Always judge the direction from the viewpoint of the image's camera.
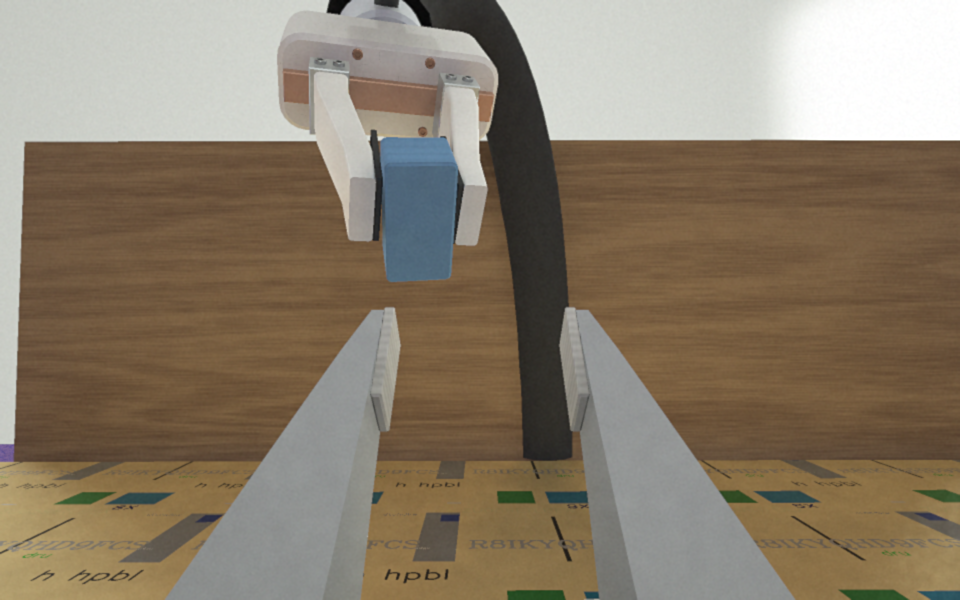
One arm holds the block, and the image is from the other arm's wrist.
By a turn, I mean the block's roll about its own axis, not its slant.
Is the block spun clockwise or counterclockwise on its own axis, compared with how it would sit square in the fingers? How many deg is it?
Counterclockwise, 5°
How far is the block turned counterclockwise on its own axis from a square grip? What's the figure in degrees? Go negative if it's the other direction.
5
